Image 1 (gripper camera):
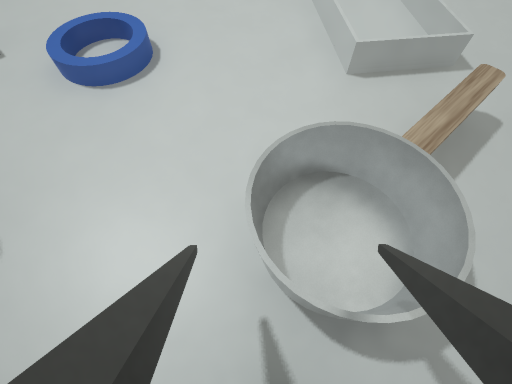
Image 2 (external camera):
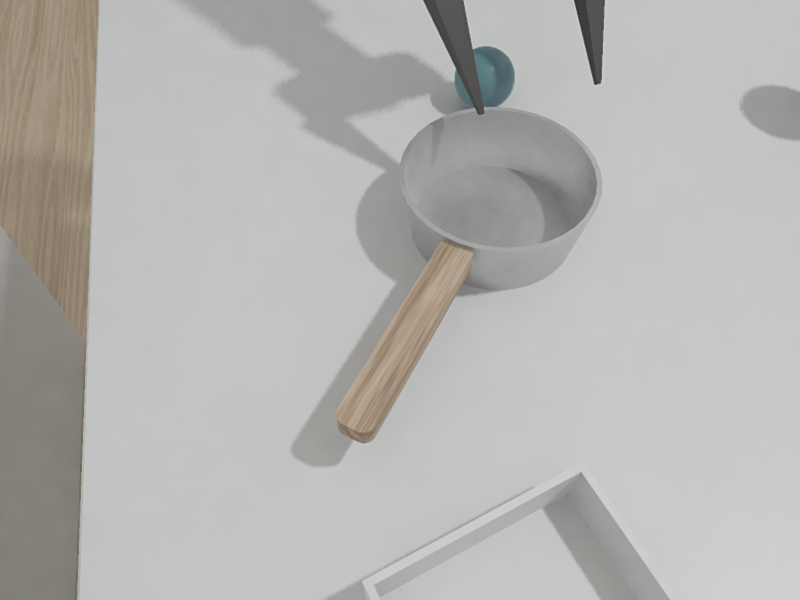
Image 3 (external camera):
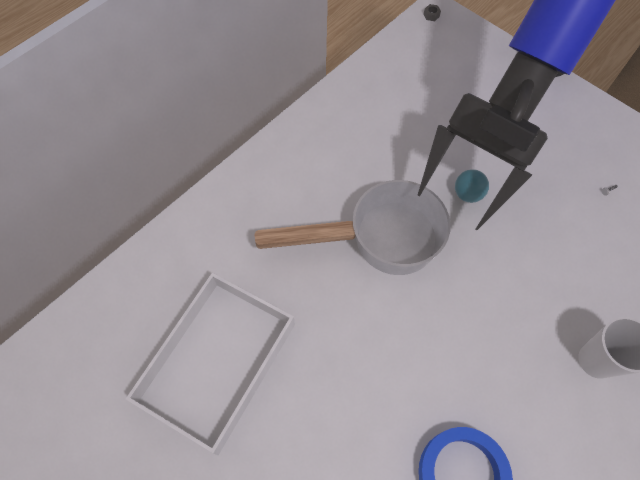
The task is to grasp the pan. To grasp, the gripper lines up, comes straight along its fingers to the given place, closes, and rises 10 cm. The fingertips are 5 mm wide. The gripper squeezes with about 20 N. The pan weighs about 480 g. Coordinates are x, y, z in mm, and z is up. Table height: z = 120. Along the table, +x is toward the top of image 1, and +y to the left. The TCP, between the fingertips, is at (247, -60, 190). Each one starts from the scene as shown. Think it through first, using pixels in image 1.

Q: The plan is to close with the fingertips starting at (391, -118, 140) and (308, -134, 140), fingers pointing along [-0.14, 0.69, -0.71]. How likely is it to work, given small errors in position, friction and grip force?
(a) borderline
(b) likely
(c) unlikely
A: Open fingertips: (337, 113) and (376, 192)
Their height above the table: 20 mm
Way in: a finger hits the pan at (439, 164).
Answer: c

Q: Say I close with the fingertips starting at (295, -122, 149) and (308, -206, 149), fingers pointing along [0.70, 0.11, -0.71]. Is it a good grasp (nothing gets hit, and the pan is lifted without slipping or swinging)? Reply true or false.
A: Open fingertips: (368, 201) and (482, 185)
Their height above the table: 29 mm
Way in: clear.
The fingers overlap it by 30 mm from their tips.
Width at the pads: 7 mm
Once gripped, the pads press on it about 5° from head-on.
Weight: about 480 g
Center of mass: (351, 214)
That's more twist than the pads can resist.
Answer: false
